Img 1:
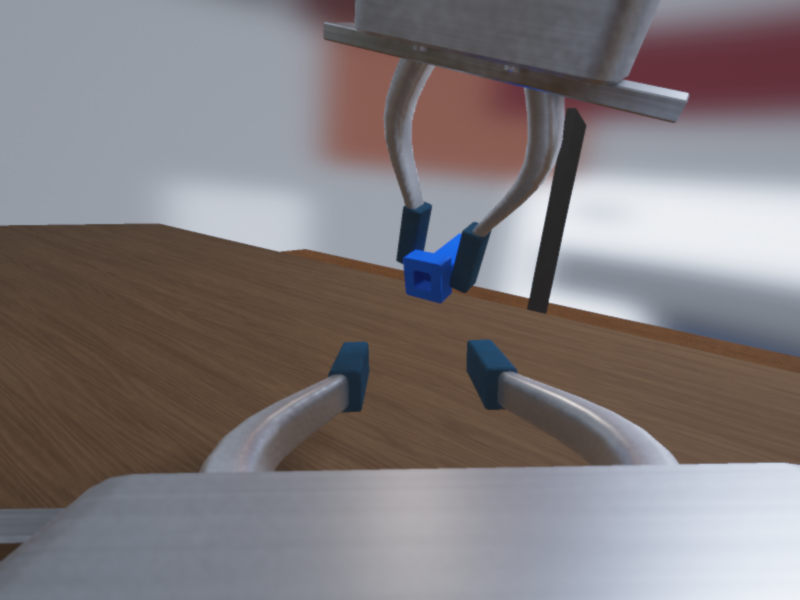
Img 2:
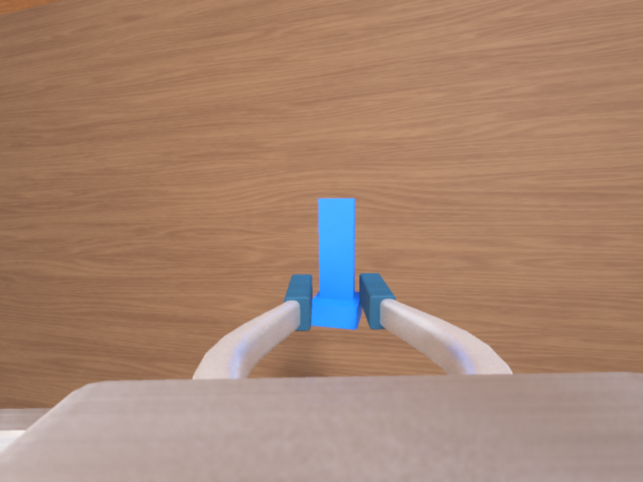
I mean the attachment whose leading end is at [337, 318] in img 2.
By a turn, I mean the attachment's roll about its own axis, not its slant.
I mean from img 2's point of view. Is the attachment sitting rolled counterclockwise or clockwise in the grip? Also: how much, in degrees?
clockwise, 14 degrees
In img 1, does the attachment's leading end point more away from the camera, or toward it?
toward
